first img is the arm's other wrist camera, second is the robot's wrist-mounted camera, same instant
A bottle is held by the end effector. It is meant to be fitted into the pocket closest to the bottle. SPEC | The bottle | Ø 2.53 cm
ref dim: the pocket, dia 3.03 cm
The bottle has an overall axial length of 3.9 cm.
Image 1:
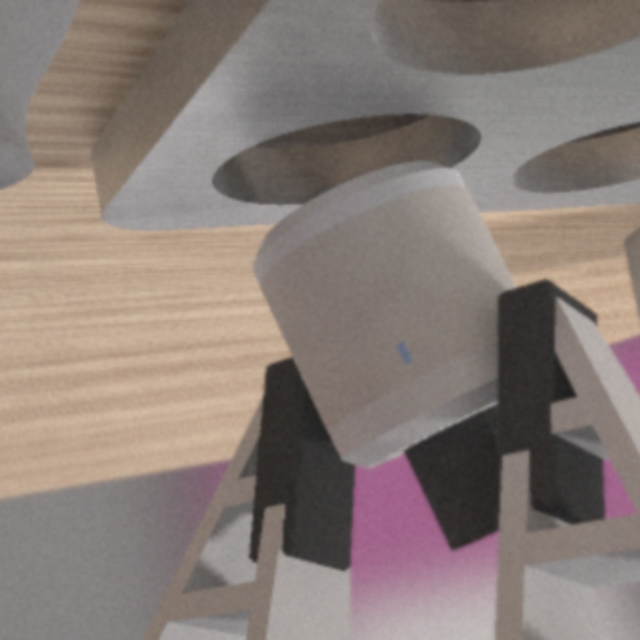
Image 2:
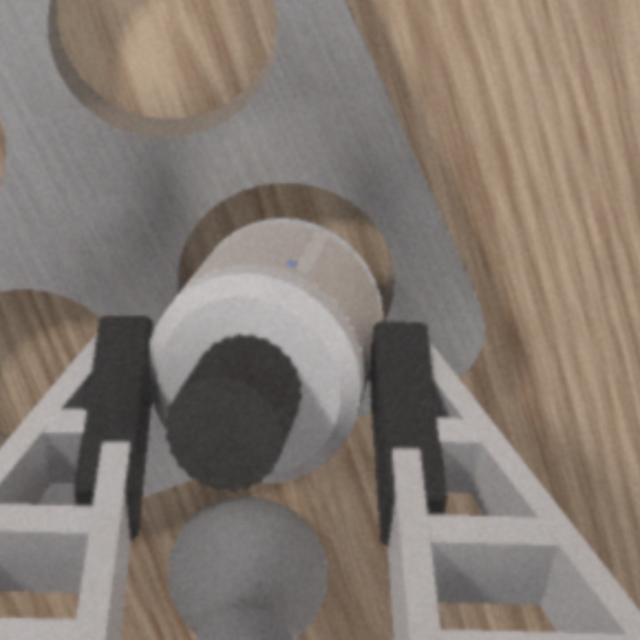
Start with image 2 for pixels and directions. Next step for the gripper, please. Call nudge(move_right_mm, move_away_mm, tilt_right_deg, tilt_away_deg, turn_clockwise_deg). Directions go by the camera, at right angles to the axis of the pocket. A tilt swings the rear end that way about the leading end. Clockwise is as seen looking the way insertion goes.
nudge(-0.6, -0.6, 11, 9, 0)
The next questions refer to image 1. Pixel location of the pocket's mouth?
[349, 163]
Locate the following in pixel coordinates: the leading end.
[350, 208]
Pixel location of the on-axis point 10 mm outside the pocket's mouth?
[366, 250]
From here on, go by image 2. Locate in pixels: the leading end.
[290, 305]
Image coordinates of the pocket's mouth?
[285, 283]
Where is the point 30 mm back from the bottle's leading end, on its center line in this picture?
[241, 399]
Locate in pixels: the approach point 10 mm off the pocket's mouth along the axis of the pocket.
[286, 319]
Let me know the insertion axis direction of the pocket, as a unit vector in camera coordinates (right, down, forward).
[0.02, -0.28, 0.96]
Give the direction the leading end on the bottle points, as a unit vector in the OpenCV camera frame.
[0.22, -0.12, 0.97]
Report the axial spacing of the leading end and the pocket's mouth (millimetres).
5.1 mm
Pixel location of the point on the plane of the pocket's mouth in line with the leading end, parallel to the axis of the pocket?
[290, 287]
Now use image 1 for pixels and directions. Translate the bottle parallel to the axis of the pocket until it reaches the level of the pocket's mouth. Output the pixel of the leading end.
[341, 164]
